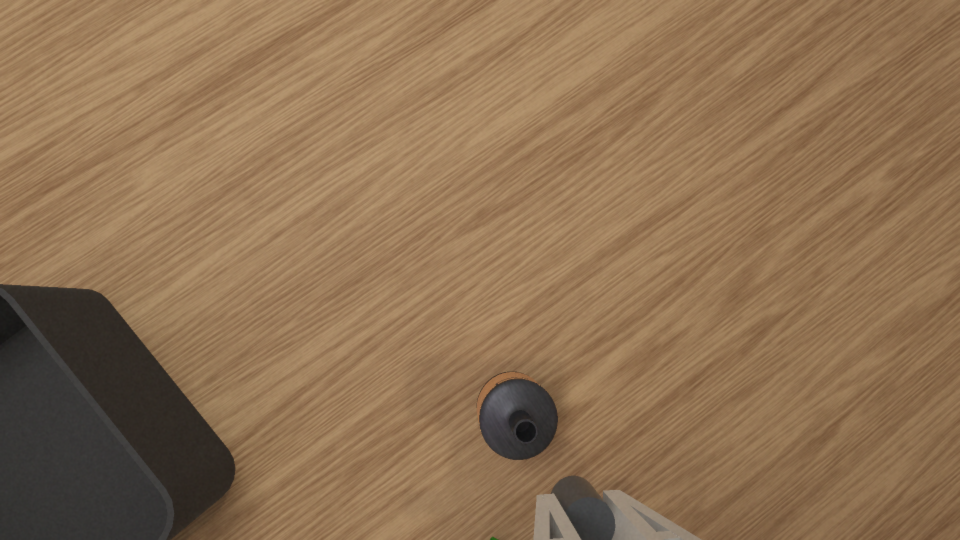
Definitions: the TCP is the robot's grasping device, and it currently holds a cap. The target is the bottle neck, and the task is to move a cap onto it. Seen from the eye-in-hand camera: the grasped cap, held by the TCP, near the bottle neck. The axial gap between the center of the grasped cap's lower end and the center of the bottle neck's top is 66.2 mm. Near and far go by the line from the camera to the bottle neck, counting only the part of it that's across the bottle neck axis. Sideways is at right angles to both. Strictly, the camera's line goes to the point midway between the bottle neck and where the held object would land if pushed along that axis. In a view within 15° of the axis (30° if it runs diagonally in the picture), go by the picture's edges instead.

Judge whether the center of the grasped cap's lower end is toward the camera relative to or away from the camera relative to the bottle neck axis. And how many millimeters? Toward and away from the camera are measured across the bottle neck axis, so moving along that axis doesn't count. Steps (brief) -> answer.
Leading end at (573, 499), bottle neck at (525, 431)
Gap along the axis ≈ 66.2 mm
Pushed straight on, it lands at (535, 439)
Its miss has a component of 11.3 px away from the camera
Scale that way ≈ 2.42 px/mm
Offset = 11.3 / 2.42 = 4.7 mm
=> away, 4.7 mm
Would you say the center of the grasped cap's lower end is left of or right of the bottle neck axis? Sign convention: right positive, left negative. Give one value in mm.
1.8
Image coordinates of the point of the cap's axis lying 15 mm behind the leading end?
(586, 521)
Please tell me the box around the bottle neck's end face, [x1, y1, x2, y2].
[513, 419, 538, 444]
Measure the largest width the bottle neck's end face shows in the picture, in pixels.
25 px
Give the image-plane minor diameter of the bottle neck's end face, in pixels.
24 px
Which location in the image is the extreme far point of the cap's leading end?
(585, 520)
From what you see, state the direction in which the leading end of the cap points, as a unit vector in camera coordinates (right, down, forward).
[-0.06, 0.09, 0.99]
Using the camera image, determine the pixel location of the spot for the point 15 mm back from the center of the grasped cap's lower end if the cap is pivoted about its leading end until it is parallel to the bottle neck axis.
(587, 522)
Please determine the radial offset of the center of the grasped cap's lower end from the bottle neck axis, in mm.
5.0 mm
